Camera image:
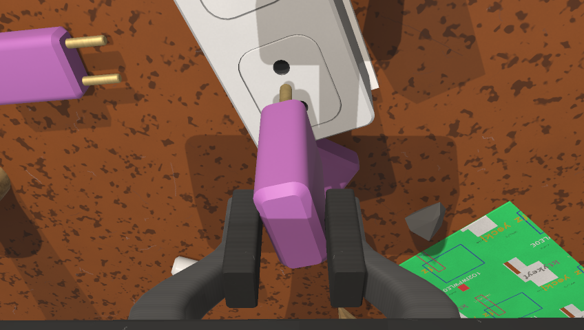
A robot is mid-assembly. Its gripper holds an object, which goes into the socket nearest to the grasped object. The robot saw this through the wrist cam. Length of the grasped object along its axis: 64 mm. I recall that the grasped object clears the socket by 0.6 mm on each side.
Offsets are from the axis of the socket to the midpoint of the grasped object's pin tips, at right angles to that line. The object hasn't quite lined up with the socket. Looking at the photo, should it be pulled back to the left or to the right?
It should be pulled back to the left.
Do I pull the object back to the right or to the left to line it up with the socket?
left
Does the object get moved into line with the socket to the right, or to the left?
left
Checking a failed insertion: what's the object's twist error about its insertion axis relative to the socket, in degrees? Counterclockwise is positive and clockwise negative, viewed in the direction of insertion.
-7°
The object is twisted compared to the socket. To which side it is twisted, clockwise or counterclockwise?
Clockwise
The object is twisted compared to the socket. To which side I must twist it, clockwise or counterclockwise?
Counterclockwise
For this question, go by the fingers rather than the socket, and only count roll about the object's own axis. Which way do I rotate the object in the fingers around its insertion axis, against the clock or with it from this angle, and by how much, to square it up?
With the clock, 15°
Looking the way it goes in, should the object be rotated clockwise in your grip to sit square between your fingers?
Yes
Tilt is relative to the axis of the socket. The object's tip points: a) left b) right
a
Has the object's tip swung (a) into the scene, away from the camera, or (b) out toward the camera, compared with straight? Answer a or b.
a
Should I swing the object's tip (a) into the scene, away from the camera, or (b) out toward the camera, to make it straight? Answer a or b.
b
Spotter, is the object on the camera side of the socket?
No
